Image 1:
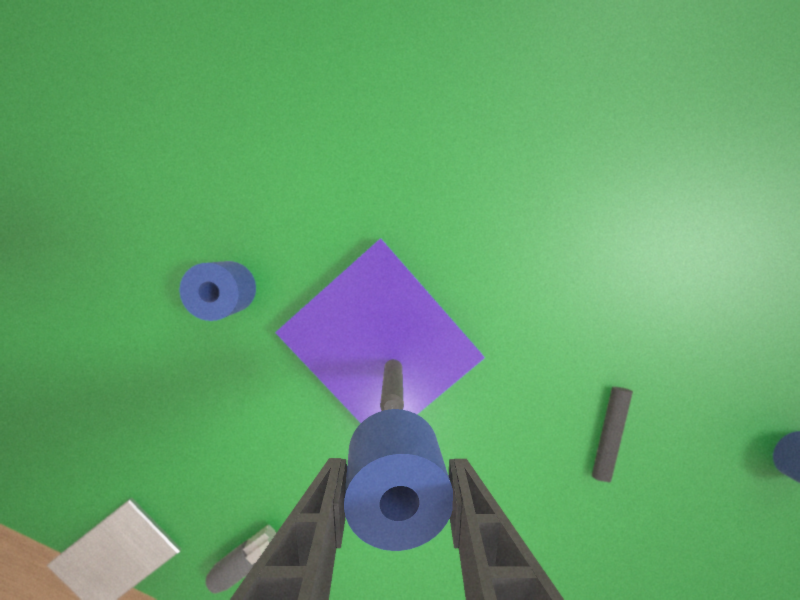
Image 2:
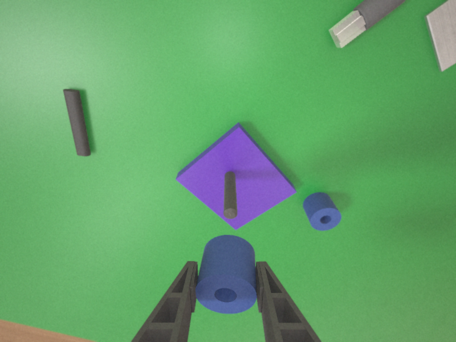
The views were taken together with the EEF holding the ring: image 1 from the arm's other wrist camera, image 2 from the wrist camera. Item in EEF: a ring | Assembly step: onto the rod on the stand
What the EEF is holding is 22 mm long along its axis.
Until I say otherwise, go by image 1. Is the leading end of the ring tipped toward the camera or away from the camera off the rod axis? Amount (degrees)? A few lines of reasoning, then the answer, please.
If it were straight, the ring would be seen about 29° from end-on
It's seen about 32° from end-on
Its rear end leans 32 - 29 = 3° away from the camera, so its leading end points toward the camera
Final answer: 3 degrees toward
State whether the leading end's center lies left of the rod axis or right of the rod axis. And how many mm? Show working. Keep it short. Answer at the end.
Leading end at (393, 449), rod at (391, 407)
Gap along the axis ≈ 28.4 mm
Pushed straight on, it lands at (394, 408)
Its miss has a component of 2.6 px right
Scale that way ≈ 2.82 px/mm
Offset = 2.6 / 2.82 = 0.9 mm
Final answer: 0.9 mm right
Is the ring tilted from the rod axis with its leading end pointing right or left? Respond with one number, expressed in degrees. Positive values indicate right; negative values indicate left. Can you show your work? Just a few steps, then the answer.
Leading end at (393, 449)
20 mm back along its center line: (399, 498)
If it were straight, that would be at (392, 494)
The difference has a component of 6.5 px right
At about 4.29 px/mm, that's 6.5 / 4.29 = 1.5 mm
Its rear end leans asin(1.5 / 20) = 4° that way, so its leading end points left
Final answer: -4
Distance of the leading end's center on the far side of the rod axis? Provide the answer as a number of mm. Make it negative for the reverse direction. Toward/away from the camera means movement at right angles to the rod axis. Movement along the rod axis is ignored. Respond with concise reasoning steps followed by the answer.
Image 1: leading end at (393, 449), rod at (391, 407)
Image 2: leading end at (229, 253), rod at (230, 215)
Let g be the gap along the axis, d the offset away from image 1's camera, and s the offset to the right in image 1
s ≈ 0.9 mm
In image 1 it looks 11.6 mm out along the axis: 0.39 g + 0.92 d - 0.01 s = 11.6
In image 2 it looks 18.6 mm out along the axis: 0.67 g - 0.74 d - 0.04 s = 18.6
Solving: g = 28.4 mm, d = 0.6 mm
Final answer: 0.6
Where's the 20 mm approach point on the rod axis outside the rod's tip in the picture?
(390, 434)
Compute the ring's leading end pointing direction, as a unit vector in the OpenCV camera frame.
[-0.08, -0.19, 0.98]
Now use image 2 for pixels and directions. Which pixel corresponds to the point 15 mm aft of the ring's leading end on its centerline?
(226, 280)
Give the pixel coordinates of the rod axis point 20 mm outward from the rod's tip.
(230, 241)
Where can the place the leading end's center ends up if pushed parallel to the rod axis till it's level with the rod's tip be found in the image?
(229, 214)
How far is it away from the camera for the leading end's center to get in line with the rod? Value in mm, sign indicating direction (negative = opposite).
0.5
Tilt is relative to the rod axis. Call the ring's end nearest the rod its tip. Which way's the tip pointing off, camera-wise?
Away from the camera.
